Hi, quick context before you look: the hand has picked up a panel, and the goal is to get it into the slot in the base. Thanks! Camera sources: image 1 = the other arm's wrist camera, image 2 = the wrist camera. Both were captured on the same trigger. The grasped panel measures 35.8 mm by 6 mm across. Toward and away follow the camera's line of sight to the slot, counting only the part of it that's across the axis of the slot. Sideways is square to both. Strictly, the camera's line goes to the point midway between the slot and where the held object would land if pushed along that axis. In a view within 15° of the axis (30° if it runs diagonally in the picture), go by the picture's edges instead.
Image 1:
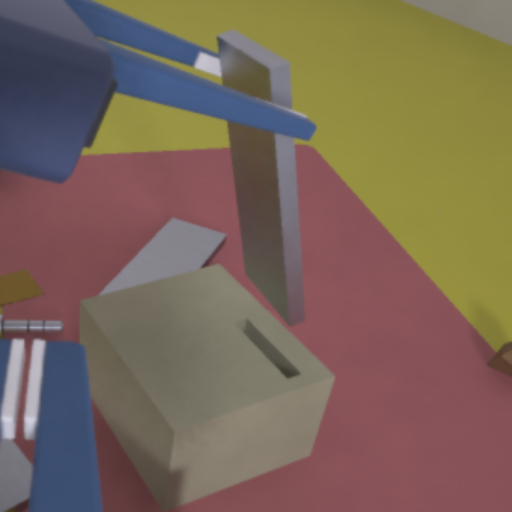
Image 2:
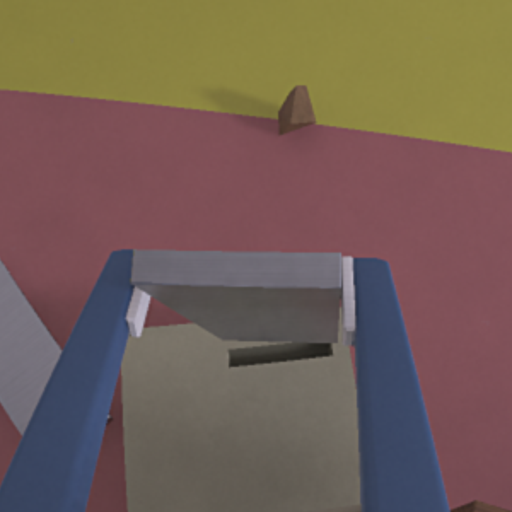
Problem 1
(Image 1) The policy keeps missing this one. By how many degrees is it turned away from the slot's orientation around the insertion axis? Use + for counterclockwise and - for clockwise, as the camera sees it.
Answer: -9°
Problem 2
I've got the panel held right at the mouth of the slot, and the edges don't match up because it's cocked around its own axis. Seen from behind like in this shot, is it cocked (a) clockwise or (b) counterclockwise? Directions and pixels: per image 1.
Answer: a
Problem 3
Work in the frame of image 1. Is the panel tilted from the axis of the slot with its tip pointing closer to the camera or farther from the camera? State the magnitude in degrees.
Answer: farther, 5 degrees
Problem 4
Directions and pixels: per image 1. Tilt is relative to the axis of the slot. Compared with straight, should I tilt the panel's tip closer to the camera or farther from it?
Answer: Closer to the camera.
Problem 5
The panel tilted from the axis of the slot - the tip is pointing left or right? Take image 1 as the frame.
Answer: right
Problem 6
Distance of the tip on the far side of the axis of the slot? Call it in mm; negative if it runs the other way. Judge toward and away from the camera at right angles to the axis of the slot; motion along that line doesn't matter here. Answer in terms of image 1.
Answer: -1.4
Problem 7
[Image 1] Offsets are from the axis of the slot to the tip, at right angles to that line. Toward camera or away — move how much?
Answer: 1.4 mm away from the camera.
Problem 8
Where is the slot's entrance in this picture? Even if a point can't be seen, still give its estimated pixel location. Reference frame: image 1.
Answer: (266, 346)
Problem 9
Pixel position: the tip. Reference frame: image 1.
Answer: (273, 296)
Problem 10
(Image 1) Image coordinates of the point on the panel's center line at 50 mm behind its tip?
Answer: (263, 183)
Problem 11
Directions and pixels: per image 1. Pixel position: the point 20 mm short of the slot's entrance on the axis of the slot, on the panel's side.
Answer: (275, 307)
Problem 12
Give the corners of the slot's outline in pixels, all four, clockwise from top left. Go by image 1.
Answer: (233, 322), (246, 318), (301, 374), (287, 378)
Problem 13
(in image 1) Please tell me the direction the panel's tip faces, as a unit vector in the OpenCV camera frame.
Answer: [0.24, 0.77, 0.59]
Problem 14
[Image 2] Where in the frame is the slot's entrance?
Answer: (280, 352)
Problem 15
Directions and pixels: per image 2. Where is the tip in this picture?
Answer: (280, 332)
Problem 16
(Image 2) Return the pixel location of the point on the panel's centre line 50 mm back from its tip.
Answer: (263, 309)
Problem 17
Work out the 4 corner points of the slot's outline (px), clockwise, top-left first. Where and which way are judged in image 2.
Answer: (227, 349), (330, 338), (333, 355), (229, 367)
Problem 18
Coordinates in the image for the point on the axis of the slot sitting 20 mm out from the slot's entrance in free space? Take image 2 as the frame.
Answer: (279, 333)
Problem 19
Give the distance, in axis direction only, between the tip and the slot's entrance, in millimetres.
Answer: 25.9 mm
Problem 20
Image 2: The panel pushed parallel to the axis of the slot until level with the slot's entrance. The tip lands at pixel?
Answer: (281, 358)
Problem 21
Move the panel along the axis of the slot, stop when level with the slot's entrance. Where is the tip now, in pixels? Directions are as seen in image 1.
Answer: (262, 348)
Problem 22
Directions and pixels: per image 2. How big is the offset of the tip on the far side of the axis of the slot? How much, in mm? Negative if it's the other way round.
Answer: -1.9
